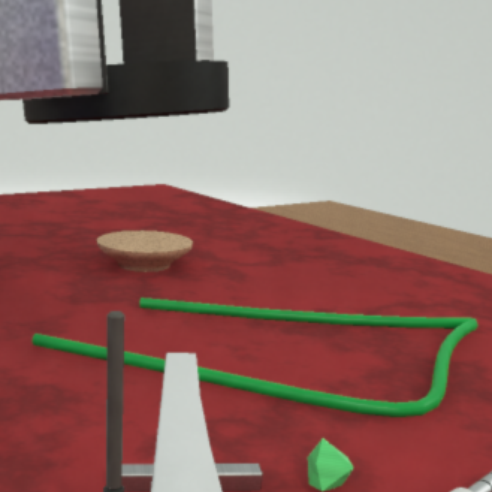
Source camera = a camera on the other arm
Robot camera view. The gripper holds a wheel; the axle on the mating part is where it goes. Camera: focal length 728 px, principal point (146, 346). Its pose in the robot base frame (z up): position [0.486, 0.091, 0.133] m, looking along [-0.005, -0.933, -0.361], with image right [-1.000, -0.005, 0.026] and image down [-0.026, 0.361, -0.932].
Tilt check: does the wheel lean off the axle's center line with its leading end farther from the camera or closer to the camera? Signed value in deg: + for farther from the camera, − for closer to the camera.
-3
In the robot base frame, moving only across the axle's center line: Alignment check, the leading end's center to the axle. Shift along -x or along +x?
+x
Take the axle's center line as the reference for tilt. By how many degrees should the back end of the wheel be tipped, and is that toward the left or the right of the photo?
5°, toward the right.
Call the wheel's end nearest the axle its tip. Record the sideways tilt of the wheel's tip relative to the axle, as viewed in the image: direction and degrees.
Right, 5°
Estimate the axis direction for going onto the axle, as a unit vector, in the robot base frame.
[0.00, 0.00, -1.00]
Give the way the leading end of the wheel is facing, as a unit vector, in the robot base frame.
[-0.09, 0.05, -0.99]
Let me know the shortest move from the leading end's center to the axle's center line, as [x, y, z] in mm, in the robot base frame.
[2.0, 2.1, 0.0]
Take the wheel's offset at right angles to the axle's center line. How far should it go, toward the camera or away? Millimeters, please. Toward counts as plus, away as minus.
+2.0 mm
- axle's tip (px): (115, 312)
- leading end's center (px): (127, 117)
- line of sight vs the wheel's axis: 89°
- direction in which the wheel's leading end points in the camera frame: [0.06, 0.95, 0.31]
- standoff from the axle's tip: 45.5 mm
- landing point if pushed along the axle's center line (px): (124, 310)
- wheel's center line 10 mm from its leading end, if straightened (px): (128, 69)
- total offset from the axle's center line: 2.9 mm
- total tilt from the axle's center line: 6°
